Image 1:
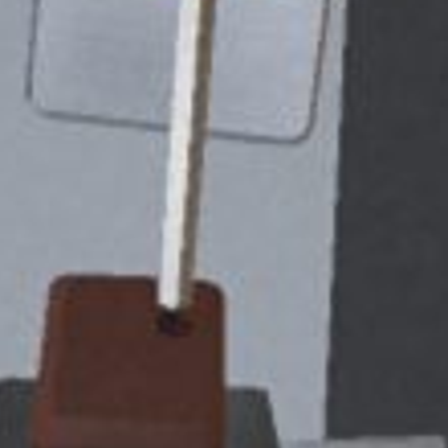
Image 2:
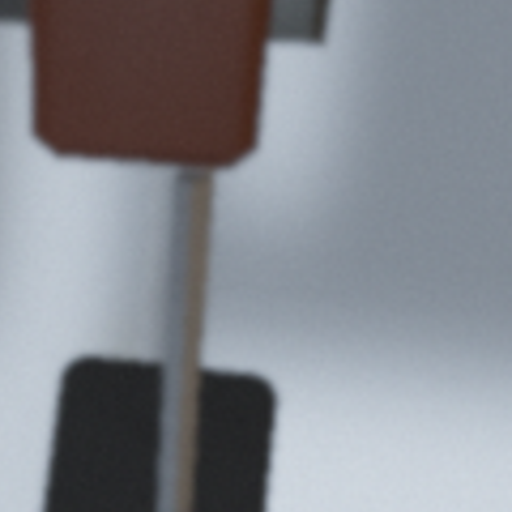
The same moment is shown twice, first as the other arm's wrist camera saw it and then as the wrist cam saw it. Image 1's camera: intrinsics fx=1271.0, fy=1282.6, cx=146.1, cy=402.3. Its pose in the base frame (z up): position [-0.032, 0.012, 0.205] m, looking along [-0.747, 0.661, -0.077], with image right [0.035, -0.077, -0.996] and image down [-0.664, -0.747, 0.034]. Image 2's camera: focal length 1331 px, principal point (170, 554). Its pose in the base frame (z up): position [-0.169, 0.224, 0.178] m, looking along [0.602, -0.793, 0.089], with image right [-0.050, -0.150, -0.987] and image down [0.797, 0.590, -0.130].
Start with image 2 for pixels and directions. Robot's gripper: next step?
Swing the held bit's rear end 13° to the far side, pivoting on its leading end. Then slide it straight in.

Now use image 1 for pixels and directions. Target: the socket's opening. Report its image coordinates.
(173, 324)

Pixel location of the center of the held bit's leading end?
(175, 300)

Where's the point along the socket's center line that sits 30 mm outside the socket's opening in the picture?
(190, 80)

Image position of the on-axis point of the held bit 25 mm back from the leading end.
(193, 66)

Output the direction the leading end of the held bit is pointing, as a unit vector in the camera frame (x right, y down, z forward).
[-0.05, 0.81, 0.58]

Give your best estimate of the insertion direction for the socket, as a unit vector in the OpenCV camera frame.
[-0.03, 0.66, 0.75]

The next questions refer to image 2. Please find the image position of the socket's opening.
(194, 138)

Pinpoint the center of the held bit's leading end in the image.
(191, 175)

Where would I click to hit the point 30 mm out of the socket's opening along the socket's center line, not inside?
(175, 424)

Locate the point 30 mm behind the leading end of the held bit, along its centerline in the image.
(175, 481)

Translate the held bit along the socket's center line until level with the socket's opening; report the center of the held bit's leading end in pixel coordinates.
(194, 138)

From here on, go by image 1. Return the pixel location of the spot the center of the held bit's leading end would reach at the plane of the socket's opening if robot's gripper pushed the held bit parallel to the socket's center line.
(173, 324)
